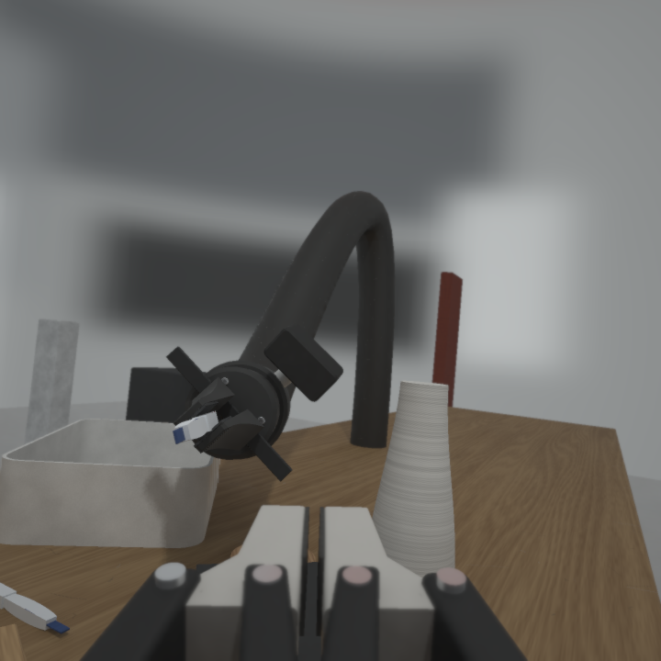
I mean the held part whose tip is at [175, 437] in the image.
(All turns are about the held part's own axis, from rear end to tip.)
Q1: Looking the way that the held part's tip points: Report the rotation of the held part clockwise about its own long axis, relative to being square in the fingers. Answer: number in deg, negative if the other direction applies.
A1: -28
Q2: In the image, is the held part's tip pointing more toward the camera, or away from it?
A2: toward
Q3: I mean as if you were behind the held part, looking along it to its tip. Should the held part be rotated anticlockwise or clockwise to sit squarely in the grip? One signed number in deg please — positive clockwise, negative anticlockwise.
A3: 28
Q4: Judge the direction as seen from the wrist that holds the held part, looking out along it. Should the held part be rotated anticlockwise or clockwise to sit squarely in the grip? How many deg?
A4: clockwise, 28 degrees
